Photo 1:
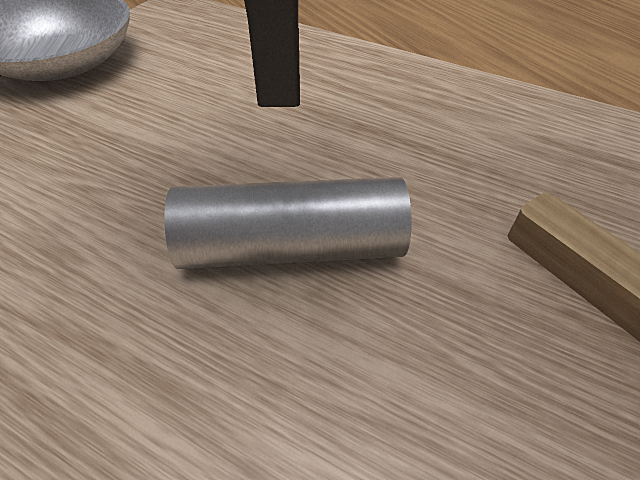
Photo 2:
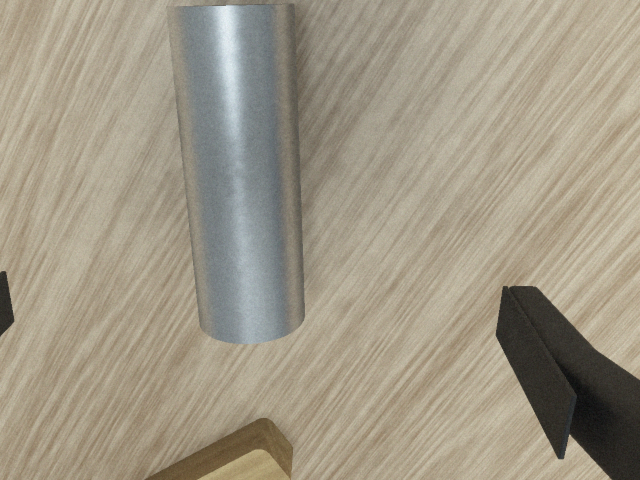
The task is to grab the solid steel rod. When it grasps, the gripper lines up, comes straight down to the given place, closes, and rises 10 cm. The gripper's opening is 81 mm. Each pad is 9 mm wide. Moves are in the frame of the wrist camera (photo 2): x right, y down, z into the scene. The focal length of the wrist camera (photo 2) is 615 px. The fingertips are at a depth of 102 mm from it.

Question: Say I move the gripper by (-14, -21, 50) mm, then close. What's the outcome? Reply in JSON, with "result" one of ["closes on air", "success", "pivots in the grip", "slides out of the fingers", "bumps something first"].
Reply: {"result": "closes on air"}

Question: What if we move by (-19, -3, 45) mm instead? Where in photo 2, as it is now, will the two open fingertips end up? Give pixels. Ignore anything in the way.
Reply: (27, 267) and (366, 277)
